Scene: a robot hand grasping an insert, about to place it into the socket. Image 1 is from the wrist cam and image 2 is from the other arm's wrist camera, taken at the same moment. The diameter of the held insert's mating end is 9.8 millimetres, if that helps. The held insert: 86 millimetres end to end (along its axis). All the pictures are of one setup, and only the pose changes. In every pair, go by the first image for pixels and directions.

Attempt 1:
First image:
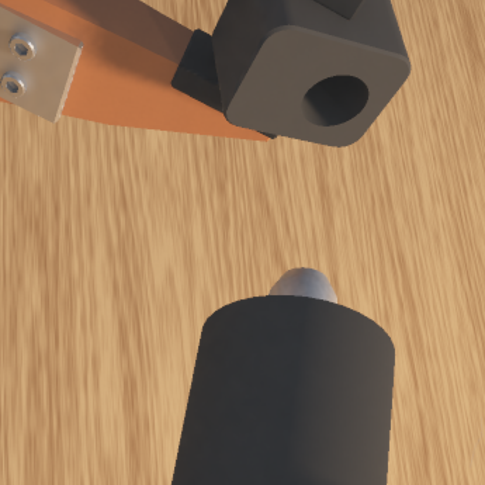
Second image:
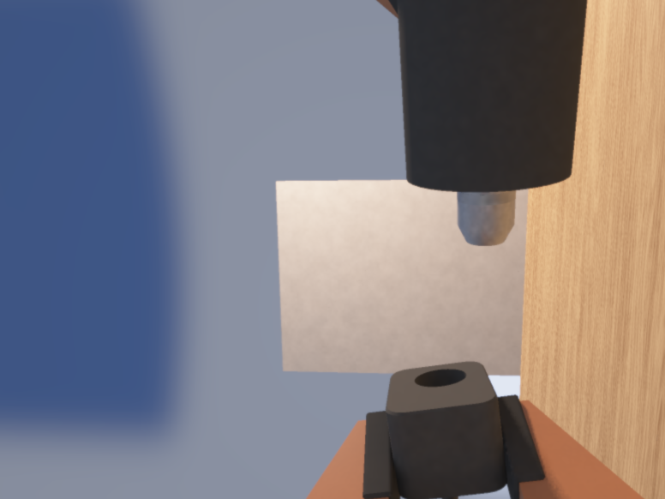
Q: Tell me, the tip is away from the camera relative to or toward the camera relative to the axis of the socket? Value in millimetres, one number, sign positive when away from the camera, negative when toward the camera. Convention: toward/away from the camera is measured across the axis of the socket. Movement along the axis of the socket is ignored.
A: 7
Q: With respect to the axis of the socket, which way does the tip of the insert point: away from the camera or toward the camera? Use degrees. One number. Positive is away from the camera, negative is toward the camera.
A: 5
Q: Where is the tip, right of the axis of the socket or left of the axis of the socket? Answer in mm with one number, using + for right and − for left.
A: -10
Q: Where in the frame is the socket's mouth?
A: [334, 101]
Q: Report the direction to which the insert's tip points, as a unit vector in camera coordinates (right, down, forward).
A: [0.17, -0.87, 0.46]

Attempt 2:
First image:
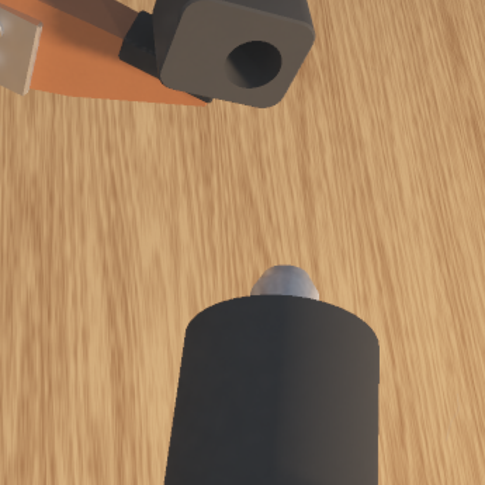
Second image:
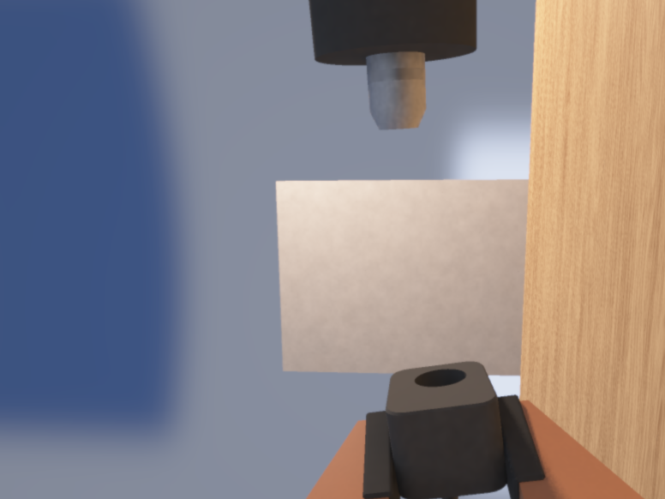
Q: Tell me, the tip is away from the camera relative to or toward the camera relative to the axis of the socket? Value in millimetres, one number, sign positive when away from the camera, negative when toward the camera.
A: -2
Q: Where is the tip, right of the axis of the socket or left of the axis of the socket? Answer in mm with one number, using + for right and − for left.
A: -1
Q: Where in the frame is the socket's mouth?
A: [253, 65]
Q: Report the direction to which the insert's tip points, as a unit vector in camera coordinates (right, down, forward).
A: [0.11, -0.88, 0.45]

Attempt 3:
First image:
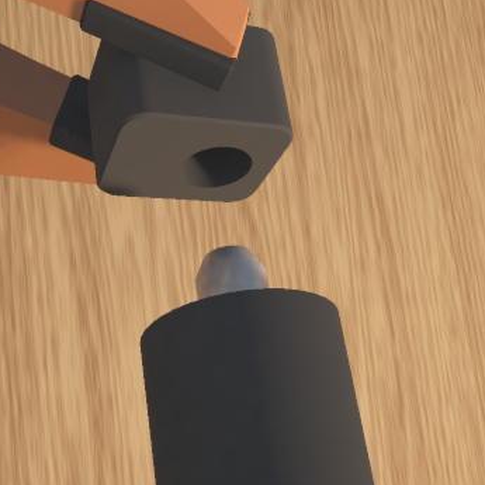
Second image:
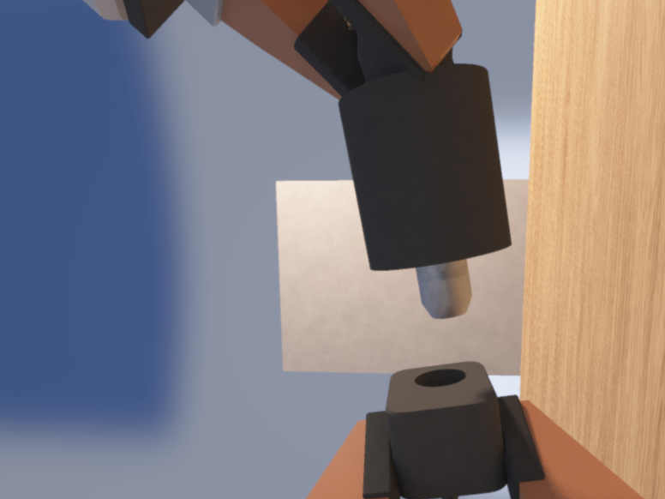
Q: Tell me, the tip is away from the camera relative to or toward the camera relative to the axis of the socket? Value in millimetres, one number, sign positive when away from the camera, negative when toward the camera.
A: 4
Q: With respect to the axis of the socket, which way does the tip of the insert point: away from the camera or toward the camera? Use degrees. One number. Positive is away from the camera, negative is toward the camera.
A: 2
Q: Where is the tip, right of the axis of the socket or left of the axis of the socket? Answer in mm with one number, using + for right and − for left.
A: 0
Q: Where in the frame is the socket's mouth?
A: [215, 168]
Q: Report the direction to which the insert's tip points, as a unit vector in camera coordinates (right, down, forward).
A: [-0.13, -0.93, 0.34]

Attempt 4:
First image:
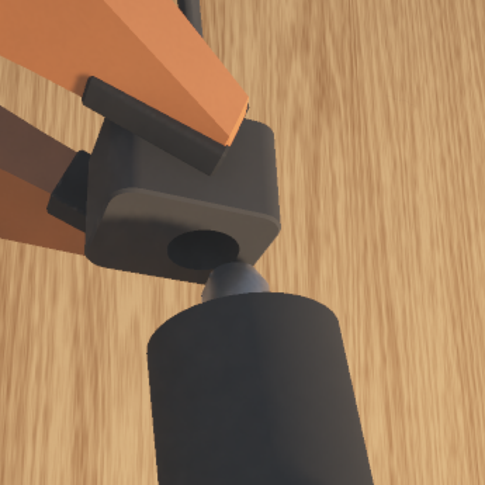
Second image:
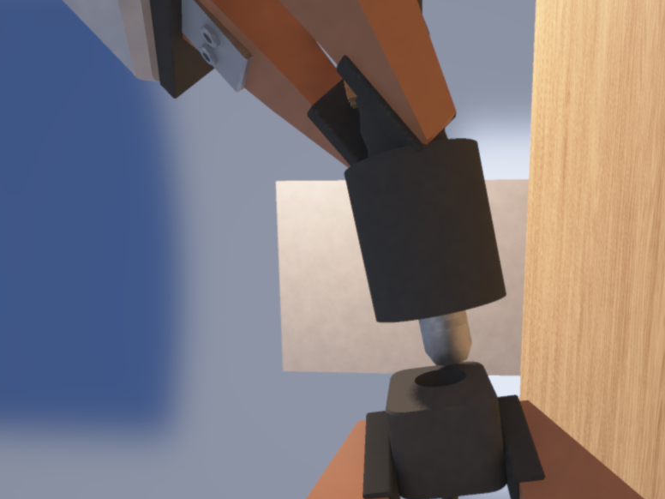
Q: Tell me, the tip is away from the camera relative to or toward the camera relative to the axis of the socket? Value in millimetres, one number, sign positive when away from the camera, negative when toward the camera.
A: 5
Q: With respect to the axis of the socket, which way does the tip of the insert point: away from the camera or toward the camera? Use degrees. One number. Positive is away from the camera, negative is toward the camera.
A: 2
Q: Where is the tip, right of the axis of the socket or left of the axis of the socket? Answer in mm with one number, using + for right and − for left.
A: 4
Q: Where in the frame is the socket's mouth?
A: [203, 250]
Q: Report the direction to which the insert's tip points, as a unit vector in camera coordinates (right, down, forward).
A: [-0.11, -0.89, 0.45]

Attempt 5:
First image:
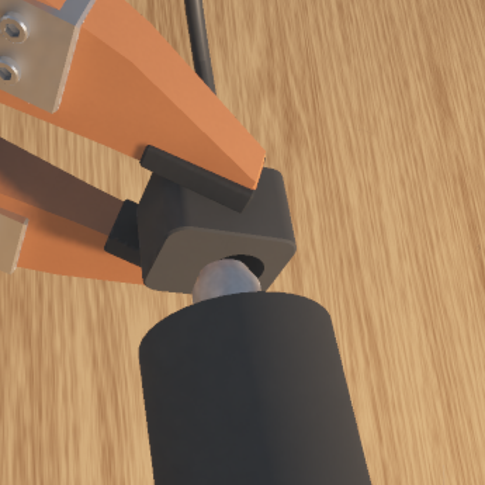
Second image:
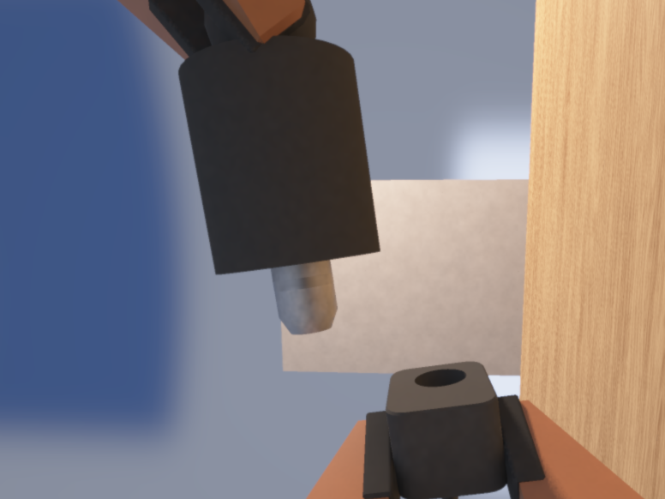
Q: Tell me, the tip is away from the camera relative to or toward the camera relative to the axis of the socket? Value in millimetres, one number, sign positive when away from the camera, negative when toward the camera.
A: -24
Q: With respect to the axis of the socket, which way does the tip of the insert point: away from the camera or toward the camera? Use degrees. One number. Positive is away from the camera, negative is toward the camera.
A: -2
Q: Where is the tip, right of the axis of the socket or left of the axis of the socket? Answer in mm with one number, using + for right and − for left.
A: -2
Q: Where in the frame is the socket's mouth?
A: [236, 271]
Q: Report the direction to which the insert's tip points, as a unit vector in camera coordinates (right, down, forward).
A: [-0.14, -0.89, 0.43]
